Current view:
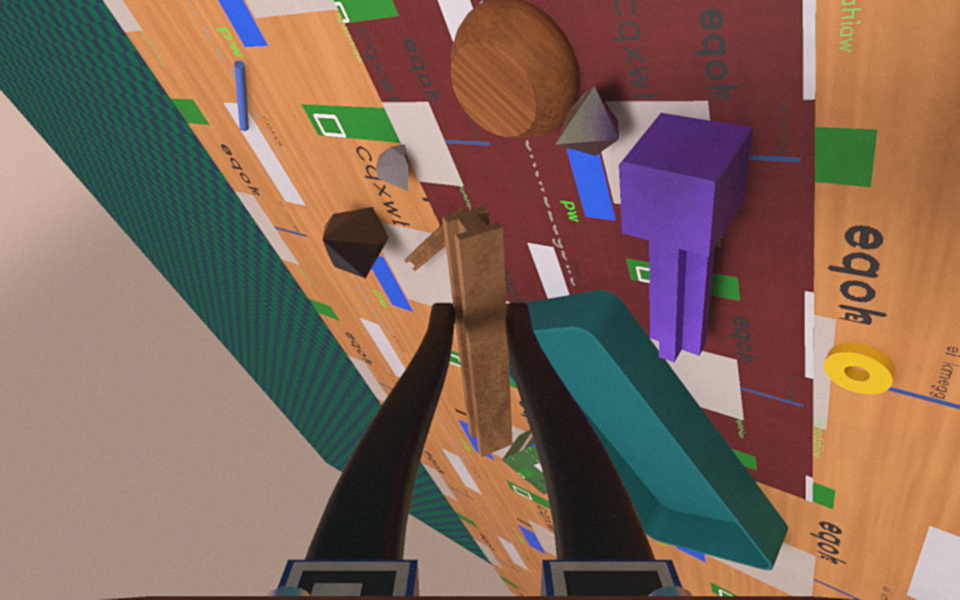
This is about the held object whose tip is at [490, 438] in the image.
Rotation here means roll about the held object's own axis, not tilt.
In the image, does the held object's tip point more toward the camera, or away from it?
away
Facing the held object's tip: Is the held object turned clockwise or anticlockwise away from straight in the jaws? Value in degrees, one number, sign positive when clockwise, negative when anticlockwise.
23
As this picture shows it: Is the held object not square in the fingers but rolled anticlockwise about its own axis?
yes
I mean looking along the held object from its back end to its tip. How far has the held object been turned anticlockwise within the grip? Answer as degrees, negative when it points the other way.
23
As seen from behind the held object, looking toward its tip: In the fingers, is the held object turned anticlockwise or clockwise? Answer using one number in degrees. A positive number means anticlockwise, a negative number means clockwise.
23
